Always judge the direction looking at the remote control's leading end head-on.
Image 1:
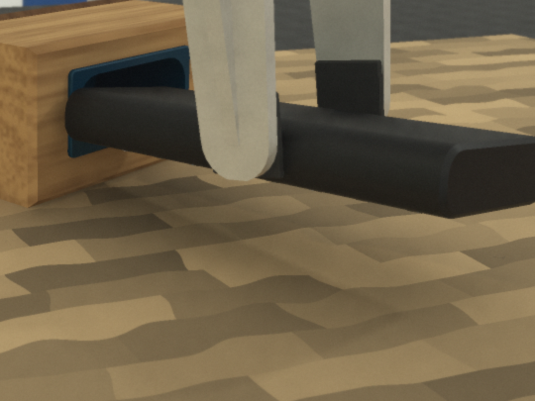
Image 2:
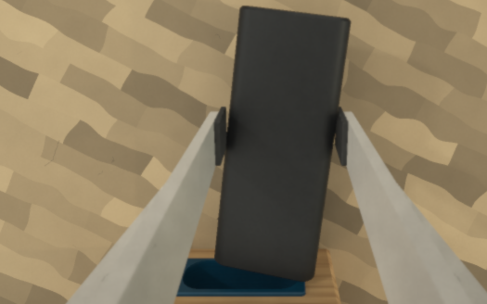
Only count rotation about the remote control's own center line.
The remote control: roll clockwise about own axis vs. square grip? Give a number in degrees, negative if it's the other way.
-8

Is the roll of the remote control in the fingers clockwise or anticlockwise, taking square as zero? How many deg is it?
8° anticlockwise

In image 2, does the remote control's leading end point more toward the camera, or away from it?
Away
